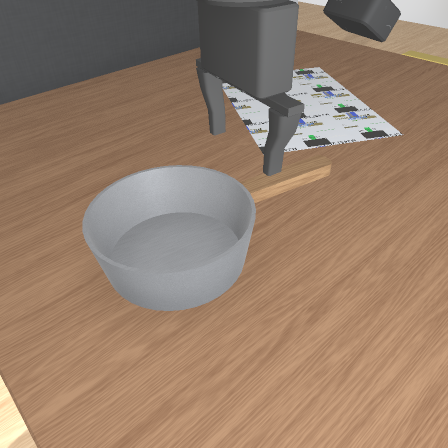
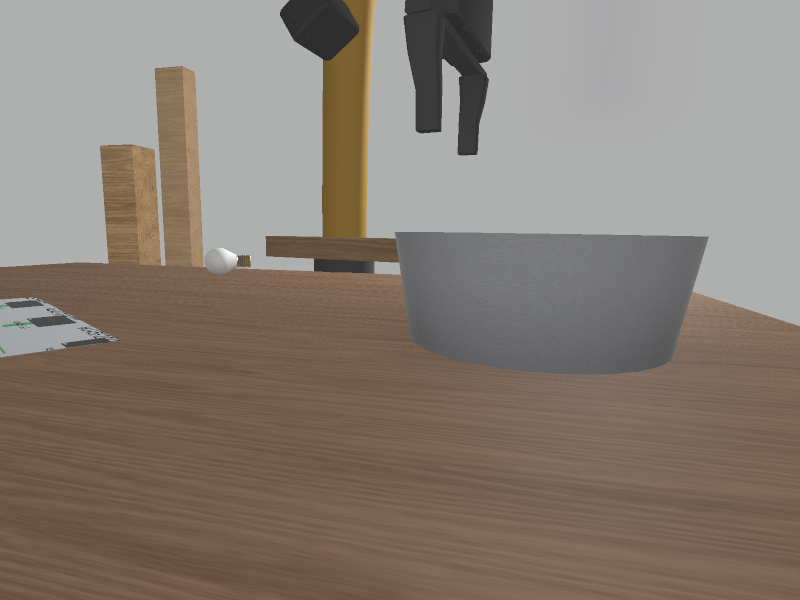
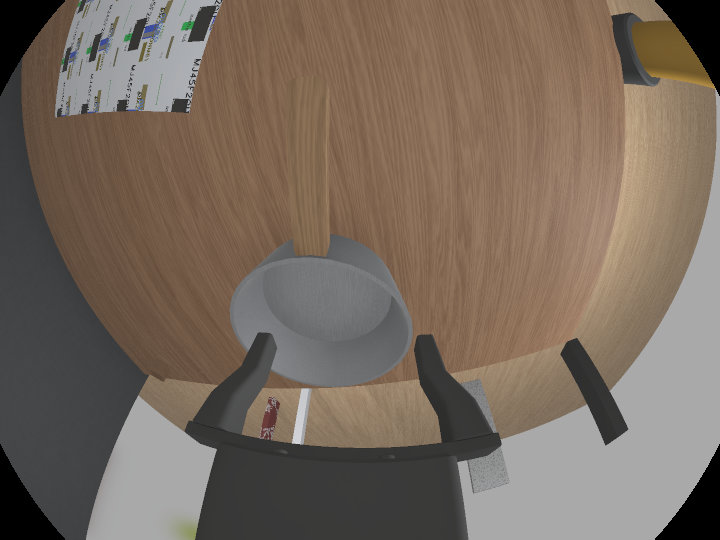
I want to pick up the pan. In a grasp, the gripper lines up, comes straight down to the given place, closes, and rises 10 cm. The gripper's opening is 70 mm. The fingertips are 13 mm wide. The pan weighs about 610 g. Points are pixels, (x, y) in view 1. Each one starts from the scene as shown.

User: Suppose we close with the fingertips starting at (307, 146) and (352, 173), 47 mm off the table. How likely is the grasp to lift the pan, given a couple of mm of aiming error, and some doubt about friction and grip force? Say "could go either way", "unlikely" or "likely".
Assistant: unlikely

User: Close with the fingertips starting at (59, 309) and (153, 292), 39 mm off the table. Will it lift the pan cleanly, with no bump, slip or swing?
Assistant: No.
